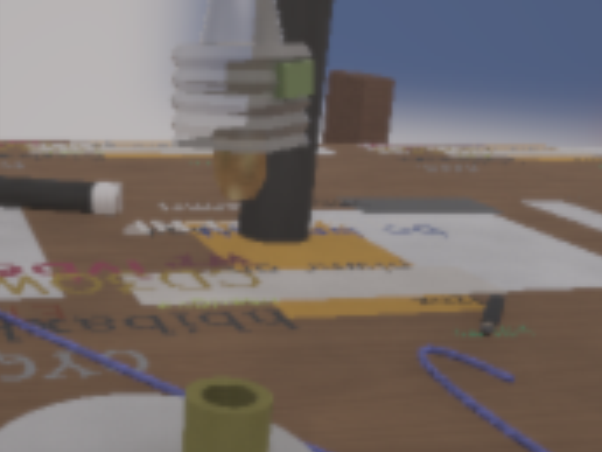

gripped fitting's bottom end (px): (239, 196)
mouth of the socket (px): (229, 394)
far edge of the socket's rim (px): (229, 383)
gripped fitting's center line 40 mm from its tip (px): (241, 21)
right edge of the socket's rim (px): (257, 397)
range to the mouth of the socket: 21.9 cm
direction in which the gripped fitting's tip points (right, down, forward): [0.01, 0.97, 0.24]
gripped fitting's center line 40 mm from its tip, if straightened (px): (251, 21)

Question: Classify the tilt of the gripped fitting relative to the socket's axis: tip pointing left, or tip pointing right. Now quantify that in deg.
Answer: right, 3 degrees

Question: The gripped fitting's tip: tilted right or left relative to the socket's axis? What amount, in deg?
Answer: right, 3 degrees

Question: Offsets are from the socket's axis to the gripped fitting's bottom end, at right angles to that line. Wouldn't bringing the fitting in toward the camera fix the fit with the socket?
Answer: Yes

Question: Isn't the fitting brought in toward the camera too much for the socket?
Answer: No
